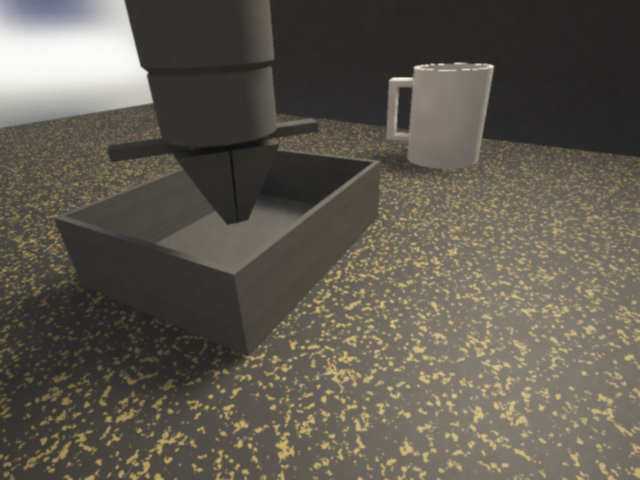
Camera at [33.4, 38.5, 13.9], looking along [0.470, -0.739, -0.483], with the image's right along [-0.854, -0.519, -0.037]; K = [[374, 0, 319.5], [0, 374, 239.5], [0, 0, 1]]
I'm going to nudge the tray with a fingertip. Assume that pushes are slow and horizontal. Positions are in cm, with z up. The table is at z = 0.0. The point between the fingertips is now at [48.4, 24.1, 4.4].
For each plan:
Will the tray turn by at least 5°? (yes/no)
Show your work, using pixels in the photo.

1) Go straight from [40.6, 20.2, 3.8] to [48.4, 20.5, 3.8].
Center of mass: [246, 227]
Path: [384, 230] to [273, 207]
Looking along the push, its line passes 0.1 cm left of the center of mass.
That leaves almost no lever to turn it.
Answer: no
